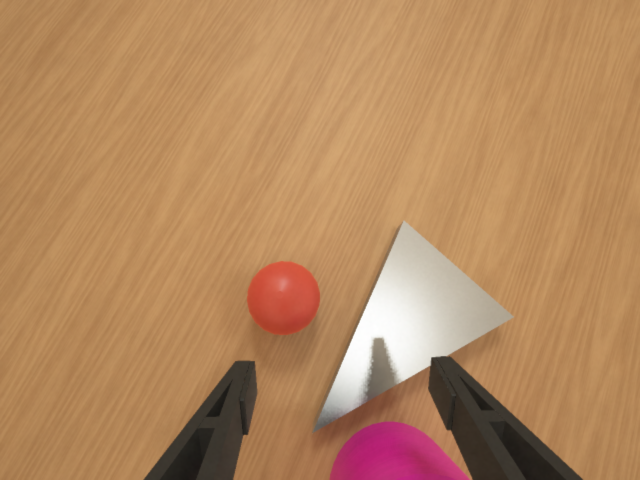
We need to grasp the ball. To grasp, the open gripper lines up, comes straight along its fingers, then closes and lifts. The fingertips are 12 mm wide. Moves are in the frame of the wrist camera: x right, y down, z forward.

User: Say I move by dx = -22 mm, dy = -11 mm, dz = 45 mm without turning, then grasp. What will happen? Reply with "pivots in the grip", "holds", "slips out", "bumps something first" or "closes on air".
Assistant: slips out
